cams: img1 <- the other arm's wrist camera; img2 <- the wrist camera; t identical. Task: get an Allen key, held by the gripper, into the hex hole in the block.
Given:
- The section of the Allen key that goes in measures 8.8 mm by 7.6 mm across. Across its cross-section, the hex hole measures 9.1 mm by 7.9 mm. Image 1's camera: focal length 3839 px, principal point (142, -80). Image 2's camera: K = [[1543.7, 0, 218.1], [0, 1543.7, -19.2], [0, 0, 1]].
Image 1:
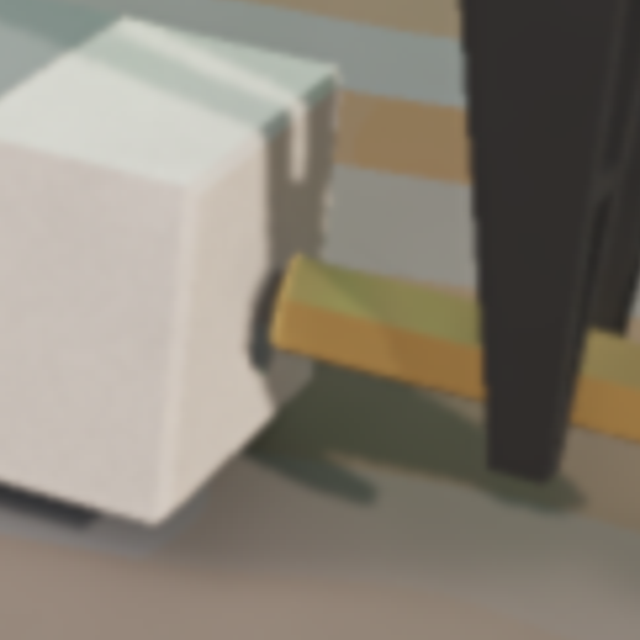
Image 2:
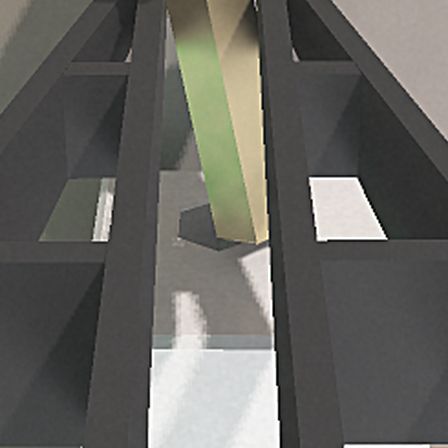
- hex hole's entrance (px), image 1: (270, 322)
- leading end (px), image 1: (283, 301)
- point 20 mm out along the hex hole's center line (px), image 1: (497, 381)
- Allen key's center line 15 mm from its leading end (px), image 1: (462, 347)
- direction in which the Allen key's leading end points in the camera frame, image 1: [-0.96, -0.23, 0.17]
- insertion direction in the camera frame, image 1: [-0.91, -0.20, 0.37]
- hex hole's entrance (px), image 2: (219, 222)
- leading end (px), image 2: (257, 224)
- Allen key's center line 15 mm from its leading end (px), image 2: (227, 83)
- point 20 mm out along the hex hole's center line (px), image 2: (218, 42)
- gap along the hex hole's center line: 2.3 mm
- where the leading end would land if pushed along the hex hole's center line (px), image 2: (256, 244)
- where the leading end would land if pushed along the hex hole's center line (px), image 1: (257, 295)

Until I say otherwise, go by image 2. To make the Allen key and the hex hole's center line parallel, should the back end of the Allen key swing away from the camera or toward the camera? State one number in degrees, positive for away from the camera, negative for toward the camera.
-5

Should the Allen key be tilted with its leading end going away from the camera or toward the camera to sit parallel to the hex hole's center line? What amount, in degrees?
away, 5°

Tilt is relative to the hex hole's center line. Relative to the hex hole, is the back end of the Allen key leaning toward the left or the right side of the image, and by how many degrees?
Toward the left side, 11 degrees

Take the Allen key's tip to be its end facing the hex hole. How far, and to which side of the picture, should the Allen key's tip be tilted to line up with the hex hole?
11° to the left

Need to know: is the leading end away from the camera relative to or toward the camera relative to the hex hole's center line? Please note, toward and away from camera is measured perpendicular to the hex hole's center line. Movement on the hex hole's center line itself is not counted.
toward

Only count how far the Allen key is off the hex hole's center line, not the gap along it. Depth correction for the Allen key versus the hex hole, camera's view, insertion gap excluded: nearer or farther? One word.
farther
